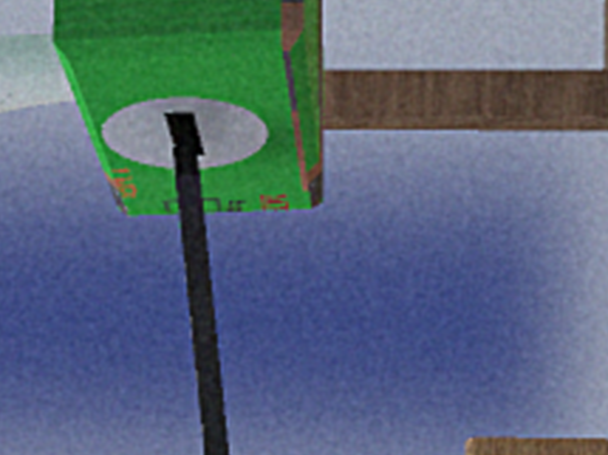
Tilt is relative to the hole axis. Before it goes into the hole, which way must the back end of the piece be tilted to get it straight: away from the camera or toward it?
The back end must be tilted 16° toward the camera.
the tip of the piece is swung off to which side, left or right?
left
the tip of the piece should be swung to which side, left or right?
right
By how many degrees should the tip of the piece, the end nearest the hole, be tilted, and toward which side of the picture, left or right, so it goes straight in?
7° to the right
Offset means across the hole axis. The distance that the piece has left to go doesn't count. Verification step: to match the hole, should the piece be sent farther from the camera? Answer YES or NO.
NO
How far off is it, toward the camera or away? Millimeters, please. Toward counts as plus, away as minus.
-2 mm
